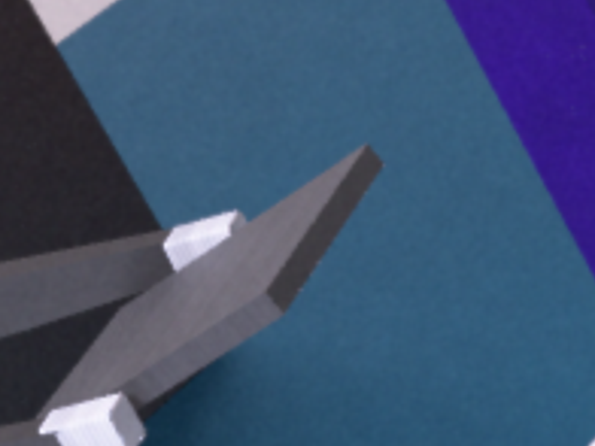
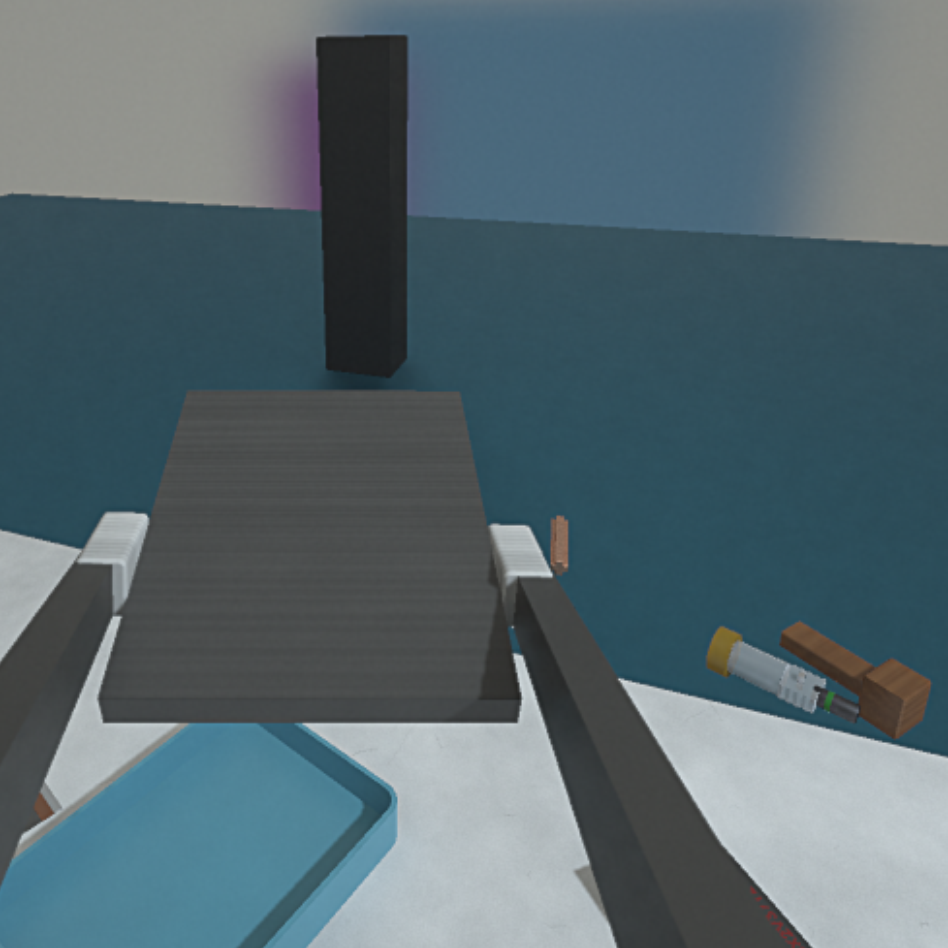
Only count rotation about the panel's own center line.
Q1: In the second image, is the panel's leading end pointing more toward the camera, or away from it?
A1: away
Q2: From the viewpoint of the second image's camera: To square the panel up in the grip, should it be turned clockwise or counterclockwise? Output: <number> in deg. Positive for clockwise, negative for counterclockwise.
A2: 3
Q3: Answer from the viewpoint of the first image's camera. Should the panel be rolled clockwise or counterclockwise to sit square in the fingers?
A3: counterclockwise
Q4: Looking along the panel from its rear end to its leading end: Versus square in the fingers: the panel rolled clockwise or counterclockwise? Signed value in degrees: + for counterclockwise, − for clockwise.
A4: 3
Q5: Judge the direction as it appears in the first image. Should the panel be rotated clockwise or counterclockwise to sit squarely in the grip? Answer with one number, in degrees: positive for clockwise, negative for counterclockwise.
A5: -3
